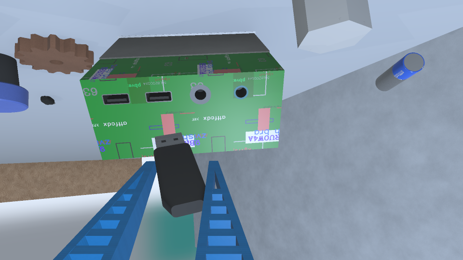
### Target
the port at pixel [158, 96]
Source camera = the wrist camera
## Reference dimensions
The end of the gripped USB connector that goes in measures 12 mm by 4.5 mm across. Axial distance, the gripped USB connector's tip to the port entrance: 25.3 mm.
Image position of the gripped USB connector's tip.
(168, 138)

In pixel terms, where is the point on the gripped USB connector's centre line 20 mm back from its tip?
(175, 162)

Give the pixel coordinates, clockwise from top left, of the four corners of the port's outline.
(145, 93), (170, 91), (171, 100), (147, 101)

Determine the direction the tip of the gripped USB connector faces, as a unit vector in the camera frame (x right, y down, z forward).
[-0.31, -0.46, 0.83]

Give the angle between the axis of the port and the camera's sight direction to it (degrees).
24

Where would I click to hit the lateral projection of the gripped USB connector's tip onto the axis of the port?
(152, 119)

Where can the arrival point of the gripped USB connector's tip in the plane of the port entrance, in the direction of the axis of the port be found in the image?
(172, 113)

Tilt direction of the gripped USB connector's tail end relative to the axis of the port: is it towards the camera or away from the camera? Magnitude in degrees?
5° towards

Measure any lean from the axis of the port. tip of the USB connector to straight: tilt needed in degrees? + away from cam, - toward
-5°

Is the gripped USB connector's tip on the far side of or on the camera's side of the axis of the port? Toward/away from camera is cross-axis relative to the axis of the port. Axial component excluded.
far side

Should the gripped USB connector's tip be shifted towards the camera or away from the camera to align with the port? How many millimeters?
7.9 mm towards

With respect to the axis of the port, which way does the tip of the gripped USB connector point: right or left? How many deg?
11° left

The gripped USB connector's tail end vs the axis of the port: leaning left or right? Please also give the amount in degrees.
11° right

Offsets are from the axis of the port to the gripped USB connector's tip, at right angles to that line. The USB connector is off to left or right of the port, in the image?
Right

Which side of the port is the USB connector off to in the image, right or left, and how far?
Right, 8.3 mm

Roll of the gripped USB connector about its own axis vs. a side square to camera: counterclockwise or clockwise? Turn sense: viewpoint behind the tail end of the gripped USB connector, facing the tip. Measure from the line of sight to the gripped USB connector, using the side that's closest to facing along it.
clockwise
